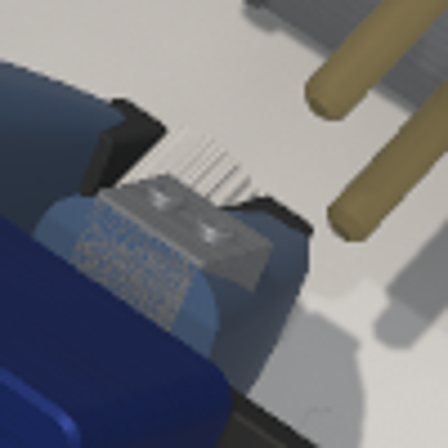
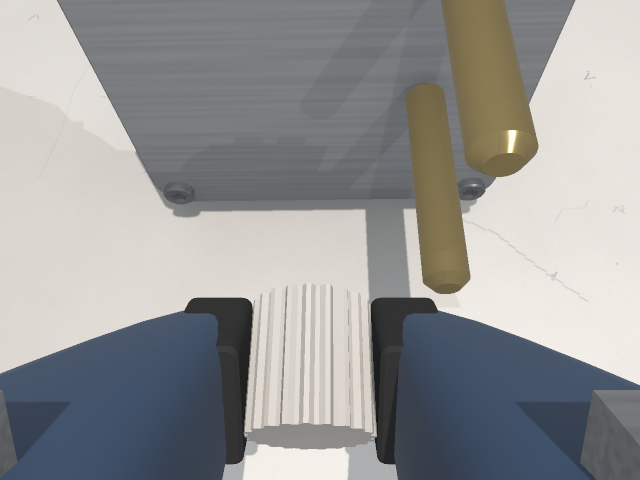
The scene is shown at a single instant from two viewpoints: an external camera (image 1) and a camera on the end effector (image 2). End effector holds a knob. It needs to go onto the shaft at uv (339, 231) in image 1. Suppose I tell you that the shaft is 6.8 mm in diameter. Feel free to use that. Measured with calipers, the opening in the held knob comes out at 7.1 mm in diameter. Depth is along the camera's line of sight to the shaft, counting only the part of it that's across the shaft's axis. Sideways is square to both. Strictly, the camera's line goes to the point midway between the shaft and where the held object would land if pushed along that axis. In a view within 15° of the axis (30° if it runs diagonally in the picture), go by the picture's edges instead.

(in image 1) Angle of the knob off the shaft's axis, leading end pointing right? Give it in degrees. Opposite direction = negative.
1

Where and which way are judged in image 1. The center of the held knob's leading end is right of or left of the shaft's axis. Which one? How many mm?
Left, 17.4 mm

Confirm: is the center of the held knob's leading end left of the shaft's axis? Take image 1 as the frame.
Yes

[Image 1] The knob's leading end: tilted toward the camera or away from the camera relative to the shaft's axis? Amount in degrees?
Away, 2 degrees

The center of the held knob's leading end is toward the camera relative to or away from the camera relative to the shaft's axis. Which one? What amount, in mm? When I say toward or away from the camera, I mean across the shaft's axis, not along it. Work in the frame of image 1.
Away, 8.7 mm
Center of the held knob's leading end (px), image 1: (215, 173)
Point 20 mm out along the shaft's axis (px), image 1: (244, 334)
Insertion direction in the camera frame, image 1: [0.62, -0.72, 0.31]
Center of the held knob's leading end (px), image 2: (312, 308)
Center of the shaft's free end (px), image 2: (447, 289)
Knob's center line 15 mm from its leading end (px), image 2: (310, 417)
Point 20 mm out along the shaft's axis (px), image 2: (464, 435)
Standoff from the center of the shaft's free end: 2.8 mm
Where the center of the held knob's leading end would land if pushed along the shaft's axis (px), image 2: (312, 290)
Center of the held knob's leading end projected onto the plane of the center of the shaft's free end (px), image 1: (229, 158)
